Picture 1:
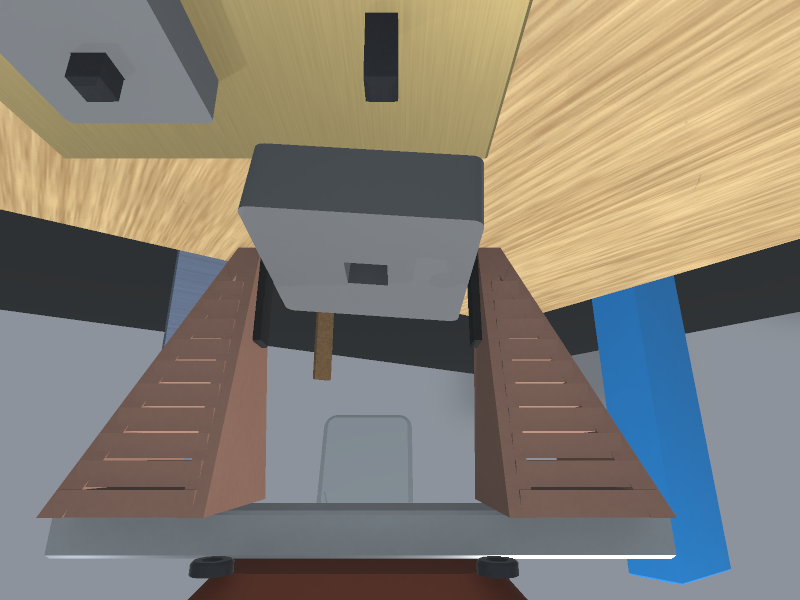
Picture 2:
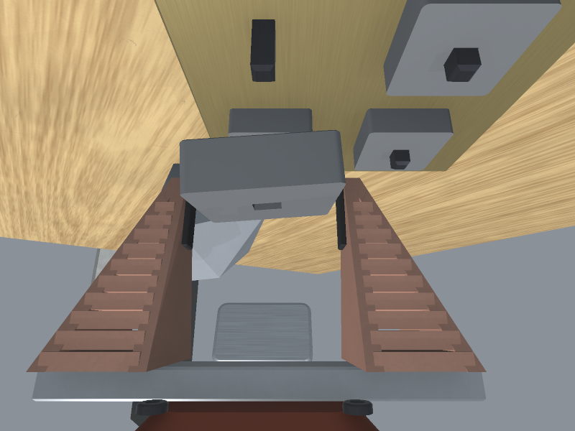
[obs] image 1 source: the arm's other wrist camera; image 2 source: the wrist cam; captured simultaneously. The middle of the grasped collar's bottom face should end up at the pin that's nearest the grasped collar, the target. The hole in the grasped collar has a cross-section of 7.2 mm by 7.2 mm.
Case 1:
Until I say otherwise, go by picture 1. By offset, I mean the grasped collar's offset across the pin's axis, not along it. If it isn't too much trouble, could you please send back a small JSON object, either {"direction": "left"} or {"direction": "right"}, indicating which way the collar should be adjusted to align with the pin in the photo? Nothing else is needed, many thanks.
{"direction": "right"}
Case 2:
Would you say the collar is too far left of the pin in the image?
Yes
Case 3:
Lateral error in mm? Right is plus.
-1.1 mm
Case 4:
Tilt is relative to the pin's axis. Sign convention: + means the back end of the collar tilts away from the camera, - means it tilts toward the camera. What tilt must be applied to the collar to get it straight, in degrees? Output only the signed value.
+7
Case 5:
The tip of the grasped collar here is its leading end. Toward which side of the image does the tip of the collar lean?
Right
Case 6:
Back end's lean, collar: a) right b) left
b
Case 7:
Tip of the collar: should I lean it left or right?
Left.
